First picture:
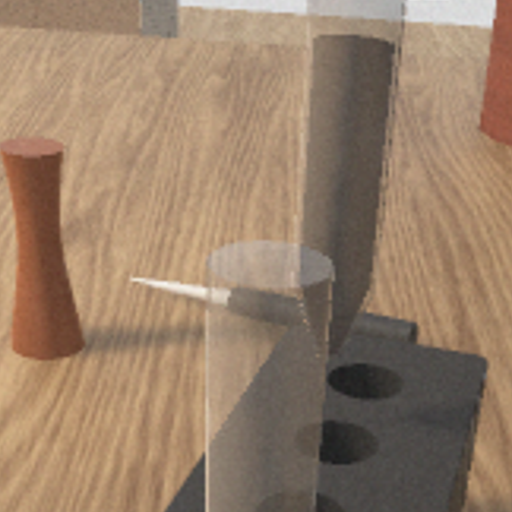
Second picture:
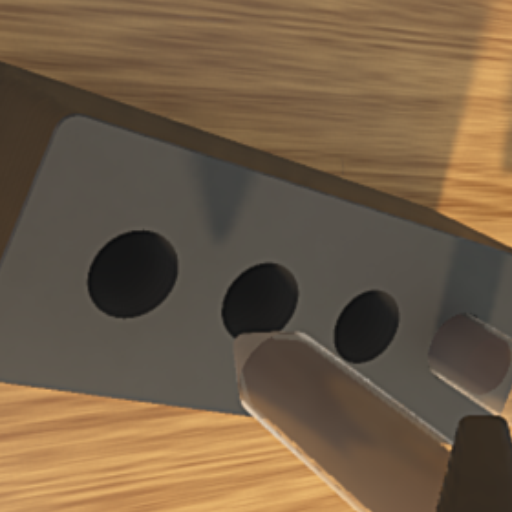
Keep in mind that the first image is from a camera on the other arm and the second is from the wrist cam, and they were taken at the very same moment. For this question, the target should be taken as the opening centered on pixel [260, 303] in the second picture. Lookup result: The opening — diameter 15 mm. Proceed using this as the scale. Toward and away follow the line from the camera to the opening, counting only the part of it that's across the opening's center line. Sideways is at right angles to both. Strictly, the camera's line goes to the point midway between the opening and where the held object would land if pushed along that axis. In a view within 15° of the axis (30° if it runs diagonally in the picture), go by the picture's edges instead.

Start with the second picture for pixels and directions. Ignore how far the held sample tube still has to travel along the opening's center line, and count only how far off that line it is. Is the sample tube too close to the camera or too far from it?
Too close
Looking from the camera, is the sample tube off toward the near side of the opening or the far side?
Near side
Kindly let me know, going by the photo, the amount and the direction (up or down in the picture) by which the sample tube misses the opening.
Down, 7.1 mm
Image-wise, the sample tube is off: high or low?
Low
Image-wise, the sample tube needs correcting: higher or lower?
Higher
